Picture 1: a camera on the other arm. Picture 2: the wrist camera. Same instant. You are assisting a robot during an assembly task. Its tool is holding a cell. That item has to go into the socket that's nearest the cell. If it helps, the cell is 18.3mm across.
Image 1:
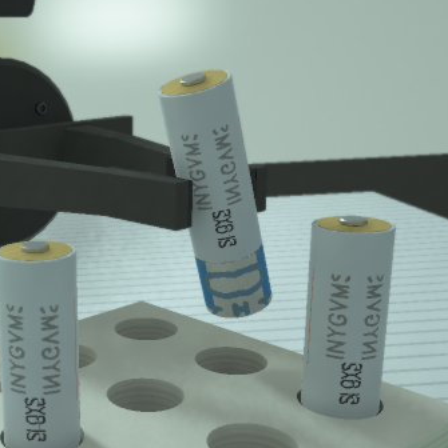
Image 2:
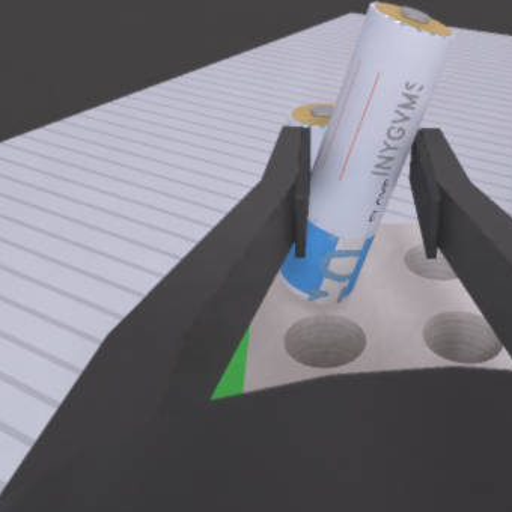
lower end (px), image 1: x=238, y=300
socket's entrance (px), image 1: x=230, y=360
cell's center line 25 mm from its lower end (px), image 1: x=222, y=223
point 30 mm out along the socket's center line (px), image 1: x=234, y=260
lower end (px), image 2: x=314, y=280
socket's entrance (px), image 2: x=325, y=339
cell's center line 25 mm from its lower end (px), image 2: x=349, y=189
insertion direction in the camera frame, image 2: [-0.03, 0.92, 0.40]
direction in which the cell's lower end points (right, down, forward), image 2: [-0.33, 0.87, 0.36]
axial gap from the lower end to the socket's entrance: 0.0174 m
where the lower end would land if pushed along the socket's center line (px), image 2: x=314, y=340
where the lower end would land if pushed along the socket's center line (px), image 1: x=236, y=357
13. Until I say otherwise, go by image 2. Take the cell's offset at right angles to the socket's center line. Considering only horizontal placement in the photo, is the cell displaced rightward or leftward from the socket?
It's displaced leftward.
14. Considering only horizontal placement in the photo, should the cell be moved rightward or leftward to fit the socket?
It should be moved rightward.
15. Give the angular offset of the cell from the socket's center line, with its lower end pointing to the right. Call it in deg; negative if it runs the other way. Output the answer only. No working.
-18
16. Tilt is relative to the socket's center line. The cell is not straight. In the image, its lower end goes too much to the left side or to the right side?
left
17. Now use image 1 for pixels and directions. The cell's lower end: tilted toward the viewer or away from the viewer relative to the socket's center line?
away
